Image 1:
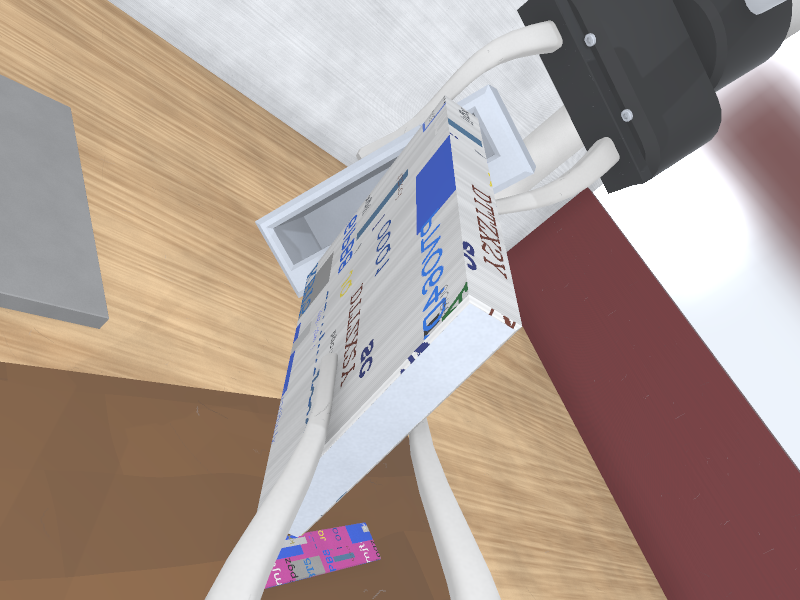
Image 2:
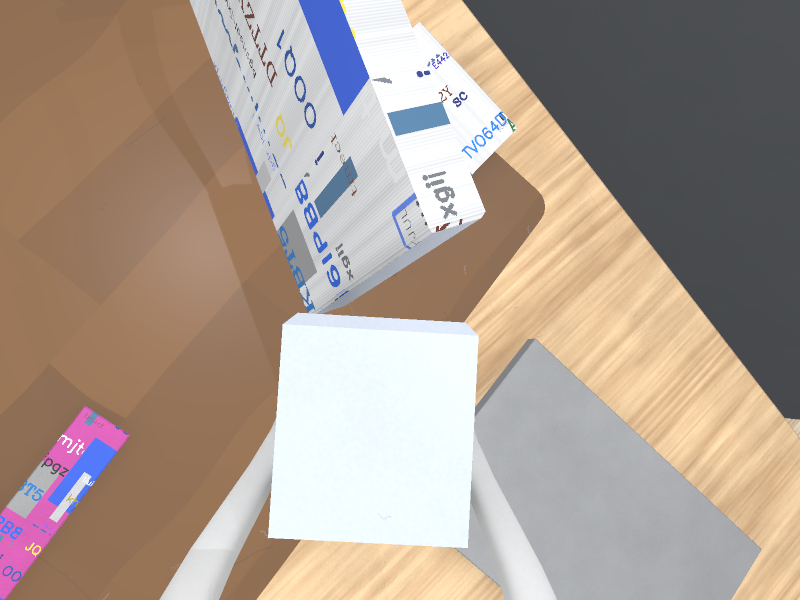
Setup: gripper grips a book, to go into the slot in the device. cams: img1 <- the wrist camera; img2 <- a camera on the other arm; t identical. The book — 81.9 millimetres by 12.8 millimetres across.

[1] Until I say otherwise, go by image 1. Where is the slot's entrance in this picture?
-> (377, 193)
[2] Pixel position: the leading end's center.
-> (385, 202)
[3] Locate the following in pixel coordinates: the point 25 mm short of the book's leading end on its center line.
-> (383, 241)
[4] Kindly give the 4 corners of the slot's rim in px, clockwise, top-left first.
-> (271, 229), (473, 112), (494, 154), (292, 265)
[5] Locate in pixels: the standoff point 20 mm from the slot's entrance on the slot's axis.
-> (362, 199)
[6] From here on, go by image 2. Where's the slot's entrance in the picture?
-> (394, 324)
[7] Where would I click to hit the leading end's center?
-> (379, 277)
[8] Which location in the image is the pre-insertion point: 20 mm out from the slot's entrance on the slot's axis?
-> (399, 243)
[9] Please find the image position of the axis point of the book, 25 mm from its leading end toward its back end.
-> (342, 181)
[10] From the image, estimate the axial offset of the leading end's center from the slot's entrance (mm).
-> 11.0
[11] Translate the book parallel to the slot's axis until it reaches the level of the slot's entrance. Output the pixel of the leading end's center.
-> (376, 323)
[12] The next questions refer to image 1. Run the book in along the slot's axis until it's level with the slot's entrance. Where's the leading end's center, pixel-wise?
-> (393, 198)
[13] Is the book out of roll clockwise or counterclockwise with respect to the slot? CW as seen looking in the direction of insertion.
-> counterclockwise
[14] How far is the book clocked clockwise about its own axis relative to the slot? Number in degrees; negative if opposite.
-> -23
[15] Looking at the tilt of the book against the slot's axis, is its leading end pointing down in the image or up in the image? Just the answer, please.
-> up
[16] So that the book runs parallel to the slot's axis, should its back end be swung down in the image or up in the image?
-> up
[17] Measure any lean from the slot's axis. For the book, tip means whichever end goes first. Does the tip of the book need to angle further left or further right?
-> Further right
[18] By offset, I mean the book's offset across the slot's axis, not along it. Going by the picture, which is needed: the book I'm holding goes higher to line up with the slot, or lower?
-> higher
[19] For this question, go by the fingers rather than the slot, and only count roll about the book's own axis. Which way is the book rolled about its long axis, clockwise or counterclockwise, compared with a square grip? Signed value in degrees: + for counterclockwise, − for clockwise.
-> -31
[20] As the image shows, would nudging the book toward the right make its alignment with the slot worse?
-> Yes
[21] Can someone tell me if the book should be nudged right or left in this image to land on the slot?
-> It should be nudged left.
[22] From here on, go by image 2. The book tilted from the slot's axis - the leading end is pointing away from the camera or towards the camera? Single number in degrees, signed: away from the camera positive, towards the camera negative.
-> -1
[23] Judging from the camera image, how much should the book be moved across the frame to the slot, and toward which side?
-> 4.2 mm toward the right
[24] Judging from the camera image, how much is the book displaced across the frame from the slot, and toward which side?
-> 4.2 mm toward the left
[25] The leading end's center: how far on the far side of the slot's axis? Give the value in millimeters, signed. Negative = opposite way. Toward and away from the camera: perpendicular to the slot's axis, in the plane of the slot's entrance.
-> -4.2
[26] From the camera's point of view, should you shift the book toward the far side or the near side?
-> The far side
